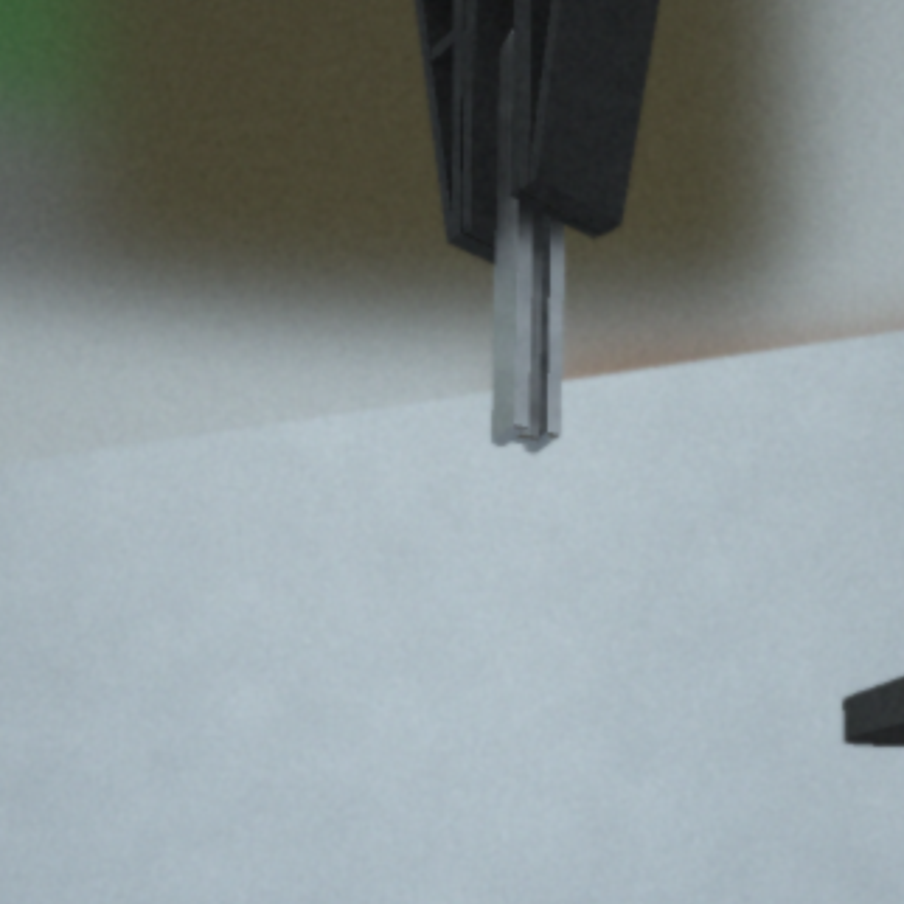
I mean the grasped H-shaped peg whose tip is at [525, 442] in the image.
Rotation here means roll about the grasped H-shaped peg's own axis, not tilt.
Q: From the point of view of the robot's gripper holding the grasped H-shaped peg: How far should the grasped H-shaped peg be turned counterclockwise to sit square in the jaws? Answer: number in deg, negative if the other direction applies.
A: 13

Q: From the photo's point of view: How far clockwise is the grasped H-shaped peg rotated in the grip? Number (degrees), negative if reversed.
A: -13
